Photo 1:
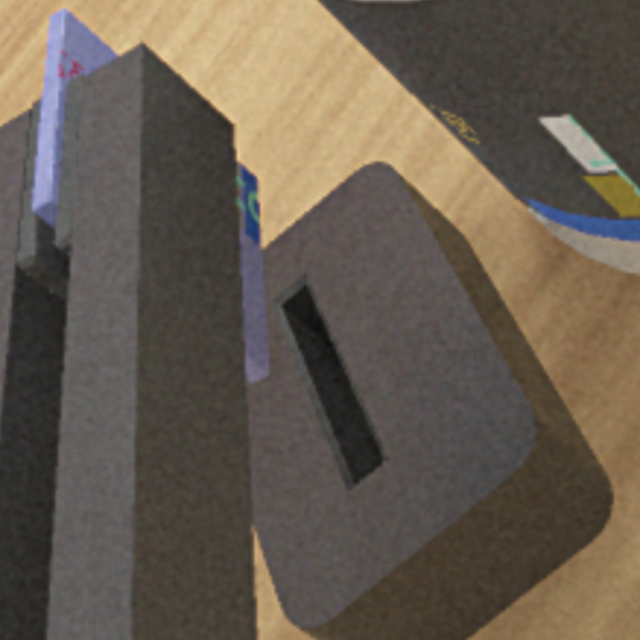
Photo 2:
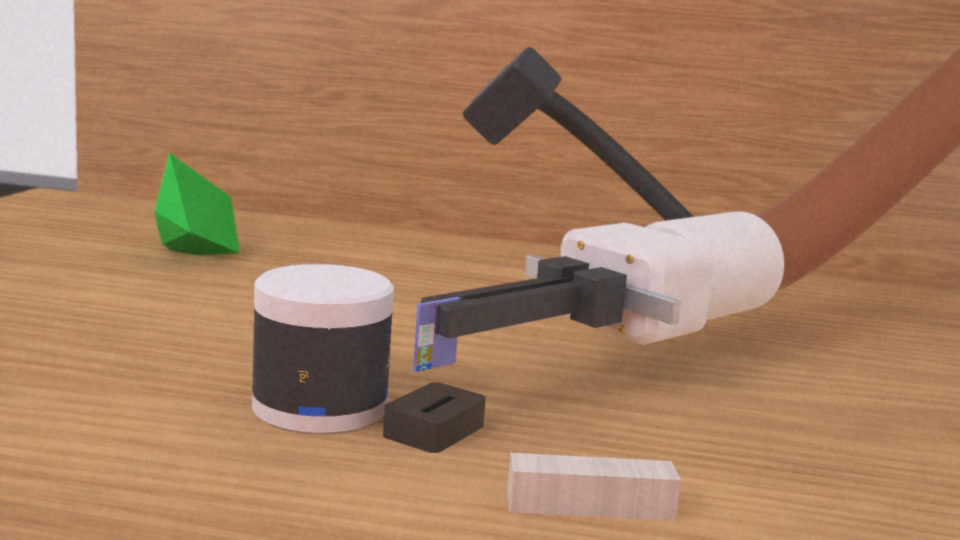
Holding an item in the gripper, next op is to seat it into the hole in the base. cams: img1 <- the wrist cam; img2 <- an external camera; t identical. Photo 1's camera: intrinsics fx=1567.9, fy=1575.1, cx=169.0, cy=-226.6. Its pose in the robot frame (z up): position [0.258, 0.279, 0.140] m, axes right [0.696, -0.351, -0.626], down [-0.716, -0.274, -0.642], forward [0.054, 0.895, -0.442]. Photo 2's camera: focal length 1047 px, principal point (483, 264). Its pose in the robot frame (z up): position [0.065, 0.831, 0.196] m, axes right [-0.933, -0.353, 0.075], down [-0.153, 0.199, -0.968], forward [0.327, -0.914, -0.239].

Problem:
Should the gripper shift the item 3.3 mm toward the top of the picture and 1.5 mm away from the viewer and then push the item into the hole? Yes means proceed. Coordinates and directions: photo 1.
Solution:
No. That move goes the wrong way. Twist the item 17 degrees anticlockwise, as seen from its rear end. Shift the item 3.3 mm toward the bottom of the picture and 1.5 mm away from the viewer. Then slide it straight in.

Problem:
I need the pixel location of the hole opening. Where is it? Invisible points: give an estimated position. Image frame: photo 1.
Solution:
(325, 374)

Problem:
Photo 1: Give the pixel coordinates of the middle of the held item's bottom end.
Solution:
(256, 275)

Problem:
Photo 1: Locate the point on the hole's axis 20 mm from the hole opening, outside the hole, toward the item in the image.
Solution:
(210, 280)

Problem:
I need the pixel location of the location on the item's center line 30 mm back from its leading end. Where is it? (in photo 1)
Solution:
(62, 113)

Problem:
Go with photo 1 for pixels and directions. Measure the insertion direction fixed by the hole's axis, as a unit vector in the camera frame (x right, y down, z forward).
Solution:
[0.63, 0.64, 0.44]

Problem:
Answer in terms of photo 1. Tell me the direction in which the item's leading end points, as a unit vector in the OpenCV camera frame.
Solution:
[0.63, 0.64, 0.44]

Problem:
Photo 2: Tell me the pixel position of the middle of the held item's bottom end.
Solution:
(434, 367)

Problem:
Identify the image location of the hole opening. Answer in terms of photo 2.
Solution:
(438, 403)

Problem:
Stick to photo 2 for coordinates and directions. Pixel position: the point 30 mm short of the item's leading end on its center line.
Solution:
(438, 305)

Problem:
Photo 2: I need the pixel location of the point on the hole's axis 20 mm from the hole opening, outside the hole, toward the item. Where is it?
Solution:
(441, 362)

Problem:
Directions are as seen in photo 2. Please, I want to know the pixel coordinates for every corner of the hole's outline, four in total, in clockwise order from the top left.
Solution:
(419, 410), (449, 394), (456, 396), (426, 412)

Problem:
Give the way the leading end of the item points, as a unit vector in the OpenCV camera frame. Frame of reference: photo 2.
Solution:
[-0.07, 0.97, 0.24]

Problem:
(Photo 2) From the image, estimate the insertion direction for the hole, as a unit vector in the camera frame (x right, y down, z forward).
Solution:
[-0.07, 0.97, 0.24]

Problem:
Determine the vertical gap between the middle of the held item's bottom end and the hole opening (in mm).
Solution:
16.9 mm

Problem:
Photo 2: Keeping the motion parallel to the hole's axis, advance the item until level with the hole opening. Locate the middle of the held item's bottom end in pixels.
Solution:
(432, 401)

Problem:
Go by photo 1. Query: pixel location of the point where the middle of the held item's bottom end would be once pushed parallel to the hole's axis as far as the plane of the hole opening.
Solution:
(351, 355)

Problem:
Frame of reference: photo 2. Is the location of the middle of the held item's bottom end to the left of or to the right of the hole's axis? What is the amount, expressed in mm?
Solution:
Left, 2.9 mm
